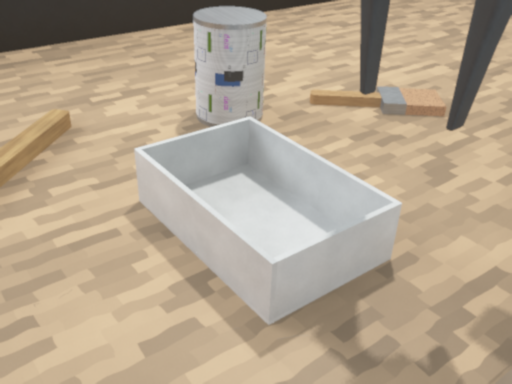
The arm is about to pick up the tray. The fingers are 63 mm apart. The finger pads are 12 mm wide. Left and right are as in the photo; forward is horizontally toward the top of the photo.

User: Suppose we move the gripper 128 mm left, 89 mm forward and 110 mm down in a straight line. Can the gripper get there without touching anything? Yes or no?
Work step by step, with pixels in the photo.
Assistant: Path of the gripper's tip: (408, 109) to (213, 183)
Height above the table: 116 mm to 6 mm
After 160 mm, a finger hits the tray at (215, 128).
Answer: No
